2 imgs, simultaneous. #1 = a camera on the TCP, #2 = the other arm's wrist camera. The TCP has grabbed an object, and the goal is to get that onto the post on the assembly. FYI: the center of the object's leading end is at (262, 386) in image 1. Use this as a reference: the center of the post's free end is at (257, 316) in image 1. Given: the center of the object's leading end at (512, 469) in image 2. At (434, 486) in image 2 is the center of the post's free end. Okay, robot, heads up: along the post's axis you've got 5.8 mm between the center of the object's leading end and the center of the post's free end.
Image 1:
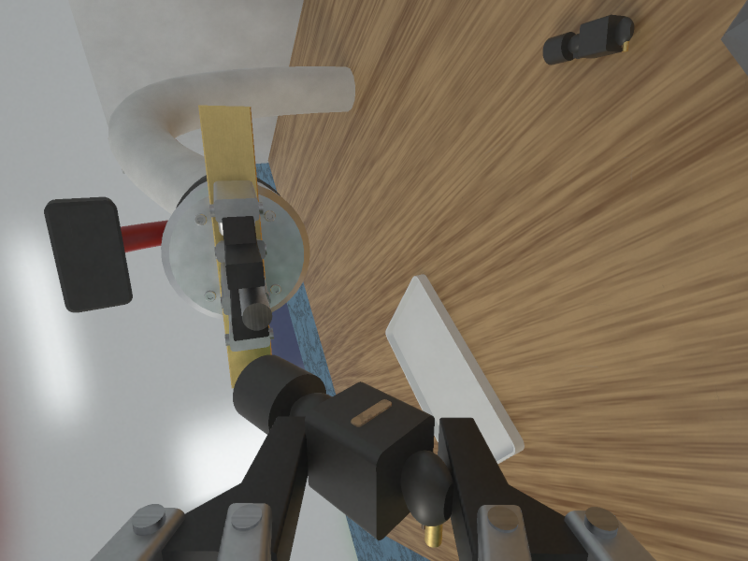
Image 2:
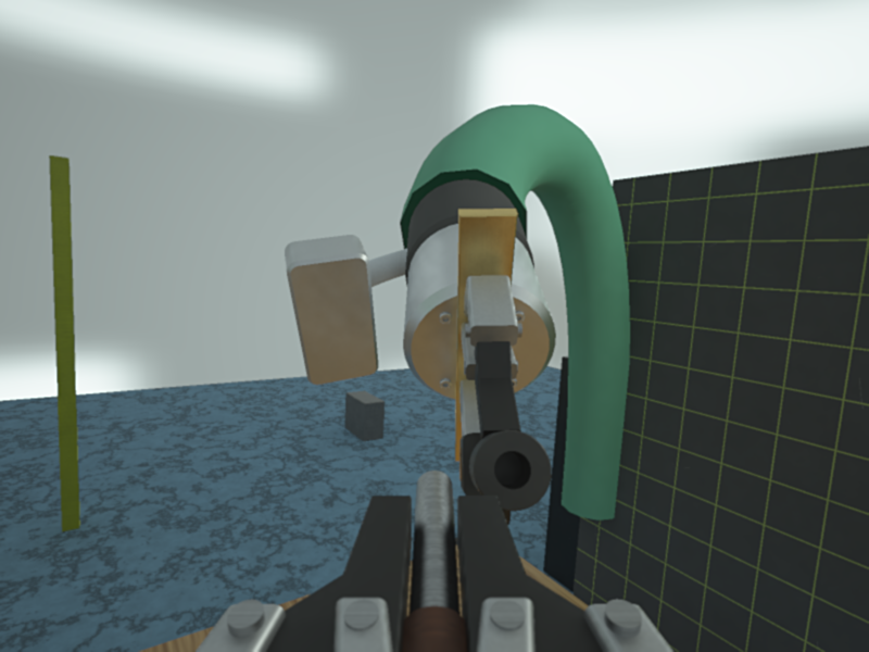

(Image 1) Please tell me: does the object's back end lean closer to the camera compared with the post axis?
no
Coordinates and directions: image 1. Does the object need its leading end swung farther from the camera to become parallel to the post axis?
yes
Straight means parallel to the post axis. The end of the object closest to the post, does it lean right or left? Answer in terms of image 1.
It leans left.
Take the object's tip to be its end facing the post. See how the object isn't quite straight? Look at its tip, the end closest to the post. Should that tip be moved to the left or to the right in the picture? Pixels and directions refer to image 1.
Right
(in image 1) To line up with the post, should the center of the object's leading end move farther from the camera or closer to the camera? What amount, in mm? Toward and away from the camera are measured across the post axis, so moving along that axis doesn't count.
closer, 18.1 mm
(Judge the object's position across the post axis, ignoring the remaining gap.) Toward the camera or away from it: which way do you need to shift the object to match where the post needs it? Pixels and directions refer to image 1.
Toward
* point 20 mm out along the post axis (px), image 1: (263, 346)
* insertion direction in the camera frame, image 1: [-0.32, -0.27, 0.91]
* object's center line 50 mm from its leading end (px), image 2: (490, 462)
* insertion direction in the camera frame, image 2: [0.00, 0.26, -0.97]
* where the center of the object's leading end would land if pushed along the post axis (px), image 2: (516, 483)
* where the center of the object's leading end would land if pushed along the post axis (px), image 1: (260, 376)
